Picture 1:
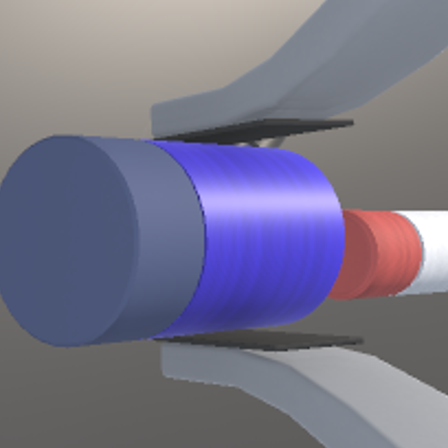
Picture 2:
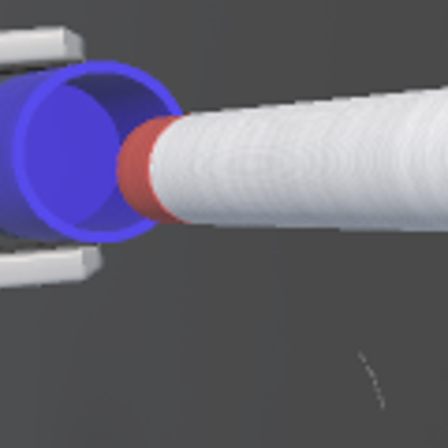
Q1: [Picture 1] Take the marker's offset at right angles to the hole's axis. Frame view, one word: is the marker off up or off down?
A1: down
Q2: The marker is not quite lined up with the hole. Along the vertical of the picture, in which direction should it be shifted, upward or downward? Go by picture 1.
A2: Upward
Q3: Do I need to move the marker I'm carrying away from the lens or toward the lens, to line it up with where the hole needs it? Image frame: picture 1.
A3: I need to move it toward the lens.
